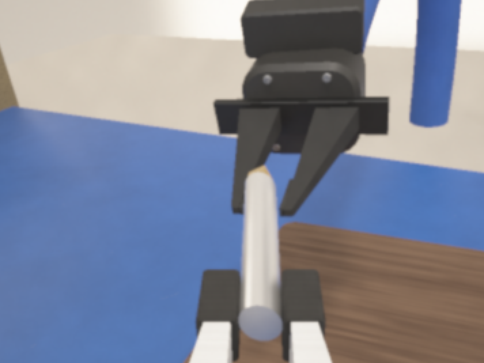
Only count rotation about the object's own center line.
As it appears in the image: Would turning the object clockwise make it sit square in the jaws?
Yes
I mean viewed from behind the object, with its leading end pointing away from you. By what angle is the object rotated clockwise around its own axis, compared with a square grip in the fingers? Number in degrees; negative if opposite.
-28
